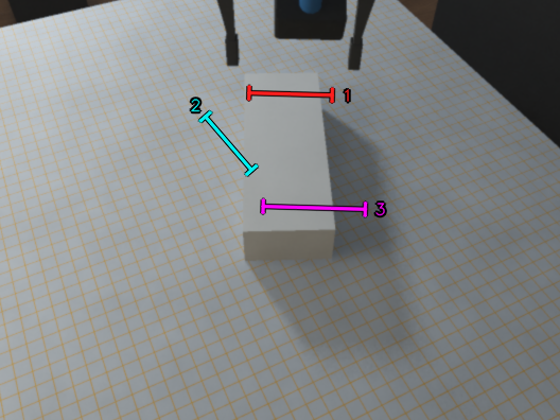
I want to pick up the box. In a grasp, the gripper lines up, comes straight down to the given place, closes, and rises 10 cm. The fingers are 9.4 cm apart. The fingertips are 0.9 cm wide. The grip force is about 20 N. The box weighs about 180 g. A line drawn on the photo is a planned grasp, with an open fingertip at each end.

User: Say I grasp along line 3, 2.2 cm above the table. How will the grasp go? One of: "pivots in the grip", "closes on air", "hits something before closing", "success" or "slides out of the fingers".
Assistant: hits something before closing
